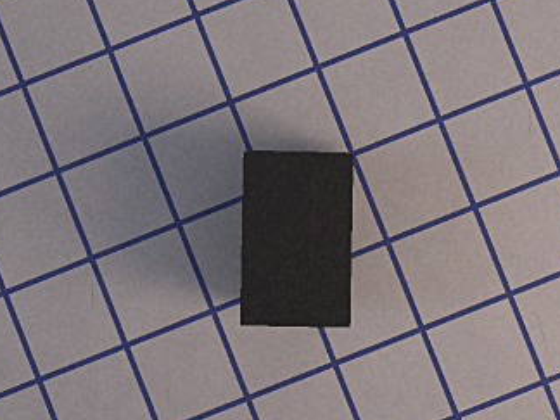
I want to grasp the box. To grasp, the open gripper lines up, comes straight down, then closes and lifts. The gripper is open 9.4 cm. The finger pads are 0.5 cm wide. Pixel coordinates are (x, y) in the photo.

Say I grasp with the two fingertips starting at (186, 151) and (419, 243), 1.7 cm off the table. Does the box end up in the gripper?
Yes
